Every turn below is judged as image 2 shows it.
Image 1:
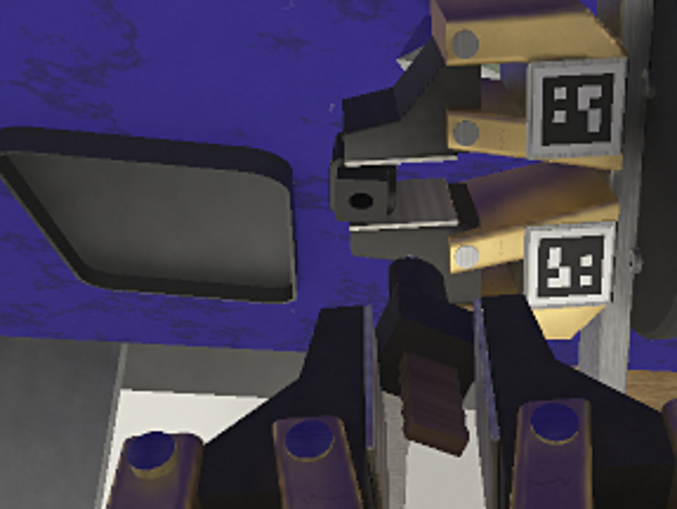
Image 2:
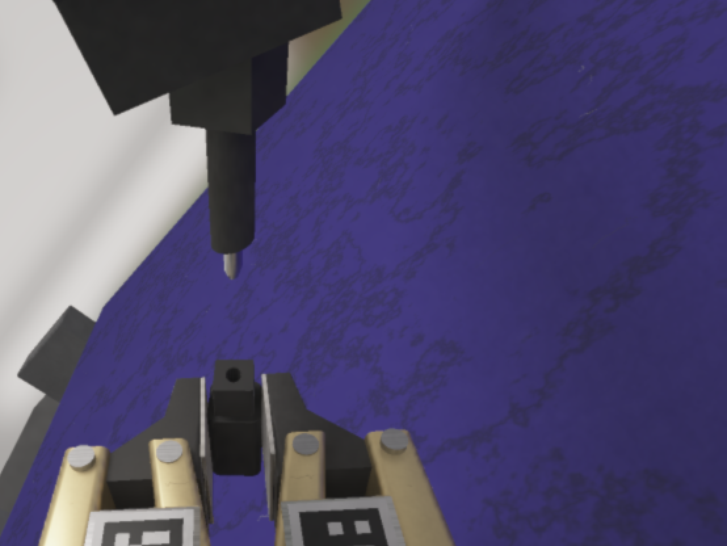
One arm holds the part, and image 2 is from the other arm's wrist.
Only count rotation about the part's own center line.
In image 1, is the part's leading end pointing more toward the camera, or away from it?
Away
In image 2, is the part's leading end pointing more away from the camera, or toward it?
Away
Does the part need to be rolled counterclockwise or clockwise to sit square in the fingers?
Counterclockwise
